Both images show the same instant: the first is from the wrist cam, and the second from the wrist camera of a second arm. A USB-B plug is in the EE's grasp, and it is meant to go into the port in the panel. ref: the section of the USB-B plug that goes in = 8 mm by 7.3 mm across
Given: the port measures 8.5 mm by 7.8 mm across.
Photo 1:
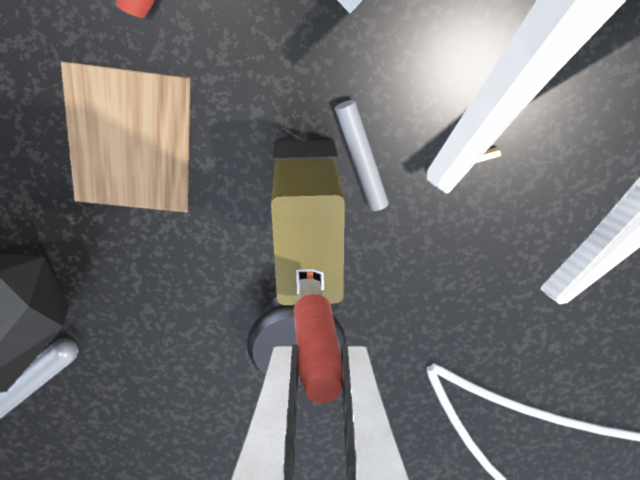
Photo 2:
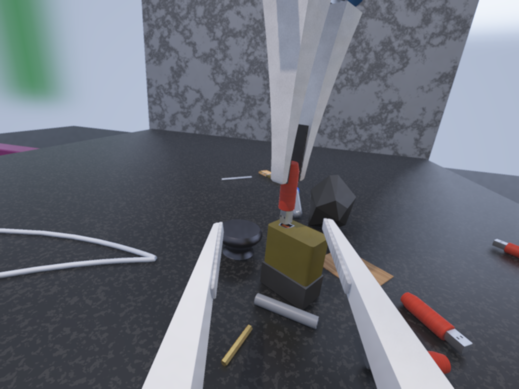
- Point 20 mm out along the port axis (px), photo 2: (289, 201)
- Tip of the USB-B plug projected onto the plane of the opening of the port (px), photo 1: (309, 284)
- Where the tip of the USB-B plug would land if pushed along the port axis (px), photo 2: (284, 224)
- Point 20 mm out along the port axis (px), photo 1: (312, 316)

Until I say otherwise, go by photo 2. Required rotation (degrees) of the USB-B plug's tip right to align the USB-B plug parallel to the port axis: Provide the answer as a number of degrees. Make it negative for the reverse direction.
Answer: -1

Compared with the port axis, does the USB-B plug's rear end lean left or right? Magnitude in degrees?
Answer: Left, 1 degree
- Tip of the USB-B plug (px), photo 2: (285, 222)

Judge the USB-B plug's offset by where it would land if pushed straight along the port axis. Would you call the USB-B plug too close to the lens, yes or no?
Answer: No

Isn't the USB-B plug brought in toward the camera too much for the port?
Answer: No
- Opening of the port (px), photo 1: (310, 281)
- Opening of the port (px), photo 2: (285, 225)

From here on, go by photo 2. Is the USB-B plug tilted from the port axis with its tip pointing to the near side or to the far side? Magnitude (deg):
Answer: Far side, 3 degrees

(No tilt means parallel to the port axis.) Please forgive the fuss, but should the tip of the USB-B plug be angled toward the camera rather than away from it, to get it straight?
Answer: Yes
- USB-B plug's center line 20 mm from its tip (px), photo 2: (287, 198)
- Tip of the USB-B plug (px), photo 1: (309, 288)
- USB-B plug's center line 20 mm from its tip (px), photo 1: (314, 324)

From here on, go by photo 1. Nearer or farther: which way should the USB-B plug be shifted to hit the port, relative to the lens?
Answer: Nearer

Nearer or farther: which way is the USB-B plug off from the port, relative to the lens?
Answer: Farther
